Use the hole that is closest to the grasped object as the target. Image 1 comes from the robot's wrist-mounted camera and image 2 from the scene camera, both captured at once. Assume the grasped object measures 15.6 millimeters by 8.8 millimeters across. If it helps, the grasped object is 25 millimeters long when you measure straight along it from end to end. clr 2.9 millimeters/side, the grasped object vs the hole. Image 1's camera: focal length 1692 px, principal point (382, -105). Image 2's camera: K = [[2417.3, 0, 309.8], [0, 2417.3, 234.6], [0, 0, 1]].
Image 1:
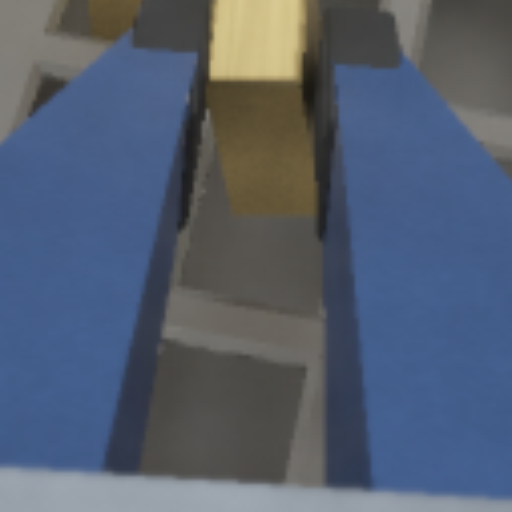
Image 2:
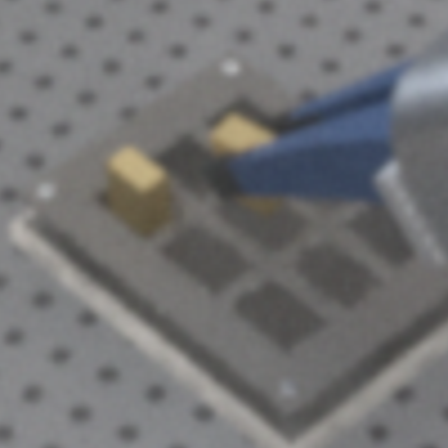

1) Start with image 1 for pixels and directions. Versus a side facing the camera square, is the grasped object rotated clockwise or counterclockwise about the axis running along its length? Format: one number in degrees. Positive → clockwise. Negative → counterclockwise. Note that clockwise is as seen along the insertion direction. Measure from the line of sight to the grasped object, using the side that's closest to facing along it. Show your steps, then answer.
Across its lower end, its midline runs from (244, 150) to (319, 150)
Square to the camera, that would run from (245, 157) to (319, 143)
So it's rolled about 12° clockwise
Answer: 12
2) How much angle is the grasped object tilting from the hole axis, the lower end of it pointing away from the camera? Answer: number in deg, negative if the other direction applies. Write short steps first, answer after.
Lower end at (282, 150)
20 mm back along its center line: (263, 42)
If it were straight, that would be at (289, 46)
The difference has a component of 3.9 px away from the camera
At about 9.04 px/mm, that's 3.9 / 9.04 = 0.4 mm
Its top leans asin(0.4 / 20) = 1° that way, so its lower end points toward the camera
Answer: -1
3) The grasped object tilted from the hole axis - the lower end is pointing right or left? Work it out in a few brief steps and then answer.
Lower end at (282, 150)
20 mm back along its center line: (263, 42)
If it were straight, that would be at (289, 46)
The difference has a component of 26.3 px left
At about 10.68 px/mm, that's 26.3 / 10.68 = 2.5 mm
Its top leans asin(2.5 / 20) = 7° that way, so its lower end points right
Answer: right
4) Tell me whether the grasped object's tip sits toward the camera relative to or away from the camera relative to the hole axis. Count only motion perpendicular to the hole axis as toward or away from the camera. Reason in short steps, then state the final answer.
Image 1: lower end at (282, 150), hole at (269, 202)
Image 2: lower end at (256, 195), hole at (264, 216)
Let g be the gap along the axis, d the offset away from image 1's camera, and s the offset to the right in image 1
s ≈ 1.0 mm
In image 1 it looks 5.3 mm out along the axis: 0.46 g + 0.89 d - 0.01 s = 5.3
In image 2 it looks 5.7 mm out along the axis: 0.67 g + 0.47 d + 0.57 s = 5.7
Solving: g = 5.4 mm, d = 3.2 mm
Answer: away
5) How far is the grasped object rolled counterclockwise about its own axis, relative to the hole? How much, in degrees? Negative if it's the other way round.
8
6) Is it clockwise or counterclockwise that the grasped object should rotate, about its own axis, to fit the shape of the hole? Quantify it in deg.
clockwise, 8°
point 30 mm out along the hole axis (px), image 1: (278, 49)
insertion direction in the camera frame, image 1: [-0.08, 0.61, 0.79]
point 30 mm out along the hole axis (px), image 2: (260, 137)
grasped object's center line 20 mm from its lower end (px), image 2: (246, 147)
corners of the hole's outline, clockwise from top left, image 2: (216, 209), (256, 181), (311, 223), (271, 252)
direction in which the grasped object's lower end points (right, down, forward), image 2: [0.10, 0.60, 0.79]
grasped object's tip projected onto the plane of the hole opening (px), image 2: (256, 209)
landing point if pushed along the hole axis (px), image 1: (280, 175)
